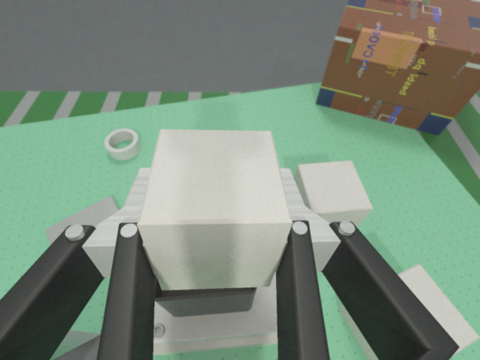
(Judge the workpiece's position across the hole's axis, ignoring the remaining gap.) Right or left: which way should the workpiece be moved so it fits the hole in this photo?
left
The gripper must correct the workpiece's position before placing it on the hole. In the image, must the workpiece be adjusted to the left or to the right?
To the left
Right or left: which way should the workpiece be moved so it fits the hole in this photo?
left
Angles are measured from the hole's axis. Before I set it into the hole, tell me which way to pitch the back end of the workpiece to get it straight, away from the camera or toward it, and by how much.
Toward the camera by 8°
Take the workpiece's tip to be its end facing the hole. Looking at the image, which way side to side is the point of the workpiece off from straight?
Left
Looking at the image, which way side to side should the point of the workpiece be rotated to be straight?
Right
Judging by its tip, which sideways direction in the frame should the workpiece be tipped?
Right
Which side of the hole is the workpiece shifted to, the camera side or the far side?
The camera side, 2 mm.
